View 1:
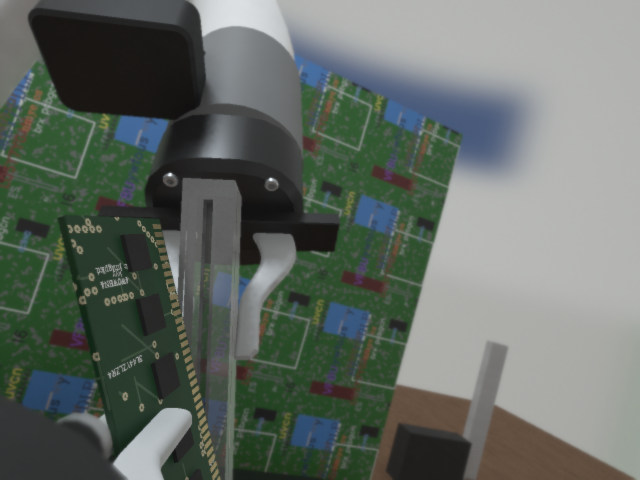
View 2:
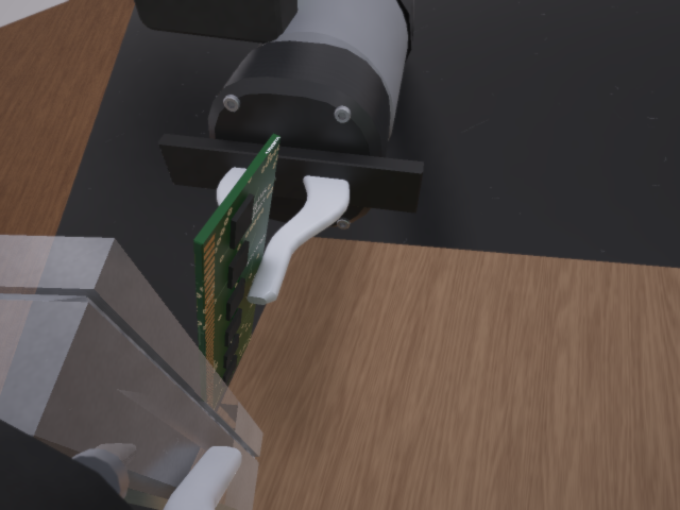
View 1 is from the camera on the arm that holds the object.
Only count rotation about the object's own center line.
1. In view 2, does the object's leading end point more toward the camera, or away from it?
Toward
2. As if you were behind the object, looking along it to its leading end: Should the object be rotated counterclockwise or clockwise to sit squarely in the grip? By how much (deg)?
14° clockwise
